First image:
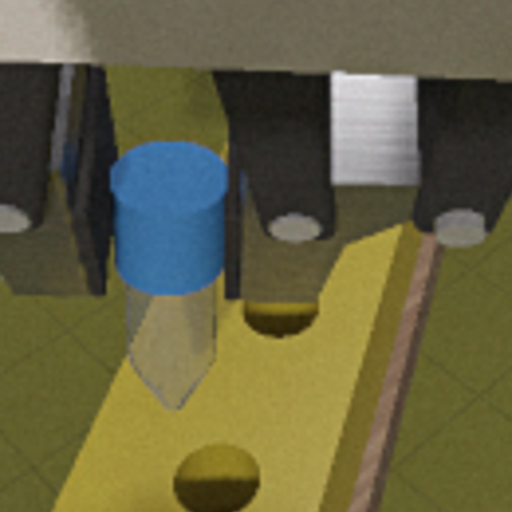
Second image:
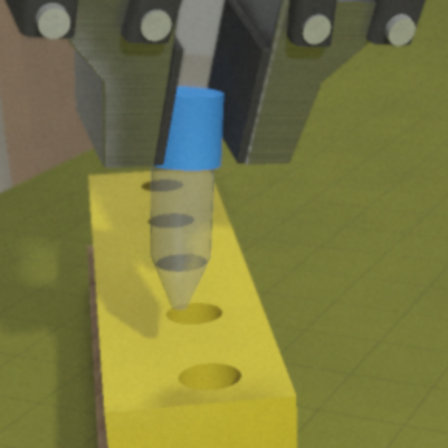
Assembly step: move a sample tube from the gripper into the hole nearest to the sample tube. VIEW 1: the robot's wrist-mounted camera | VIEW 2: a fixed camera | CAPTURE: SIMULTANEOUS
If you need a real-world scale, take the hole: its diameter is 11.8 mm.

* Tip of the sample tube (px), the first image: (173, 403)
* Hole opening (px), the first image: (217, 480)
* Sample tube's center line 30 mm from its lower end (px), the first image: (170, 228)
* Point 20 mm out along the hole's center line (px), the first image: (199, 386)
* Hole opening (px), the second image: (210, 376)
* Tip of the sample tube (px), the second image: (178, 307)
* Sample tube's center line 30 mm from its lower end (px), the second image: (183, 137)
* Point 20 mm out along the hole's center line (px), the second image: (204, 274)
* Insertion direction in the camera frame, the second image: [0.03, 0.86, 0.51]
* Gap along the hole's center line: 13.6 mm
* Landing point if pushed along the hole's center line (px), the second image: (183, 375)
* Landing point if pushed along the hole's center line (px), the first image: (186, 465)
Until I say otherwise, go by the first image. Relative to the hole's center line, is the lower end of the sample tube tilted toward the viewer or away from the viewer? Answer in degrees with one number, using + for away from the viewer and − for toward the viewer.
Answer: -1
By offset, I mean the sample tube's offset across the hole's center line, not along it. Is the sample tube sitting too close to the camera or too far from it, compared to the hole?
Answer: Too far
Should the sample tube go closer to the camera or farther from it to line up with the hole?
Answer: Closer
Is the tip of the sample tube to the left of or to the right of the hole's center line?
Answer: Left
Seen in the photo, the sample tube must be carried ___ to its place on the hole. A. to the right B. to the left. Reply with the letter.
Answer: A
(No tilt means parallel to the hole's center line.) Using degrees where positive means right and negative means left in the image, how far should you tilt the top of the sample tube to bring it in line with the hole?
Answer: -7°
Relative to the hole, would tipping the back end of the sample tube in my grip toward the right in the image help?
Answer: No
